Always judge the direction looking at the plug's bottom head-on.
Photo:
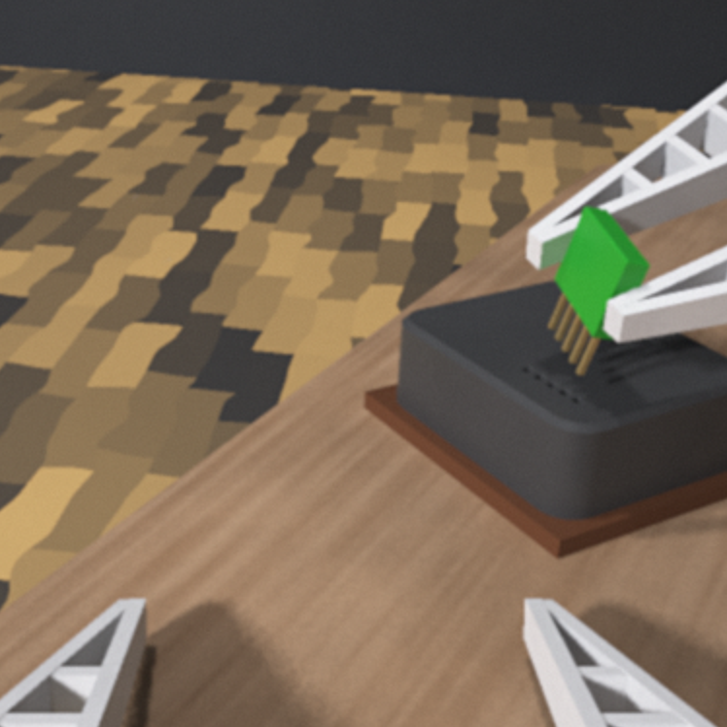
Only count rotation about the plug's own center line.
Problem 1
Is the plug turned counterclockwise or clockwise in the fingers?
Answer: Counterclockwise
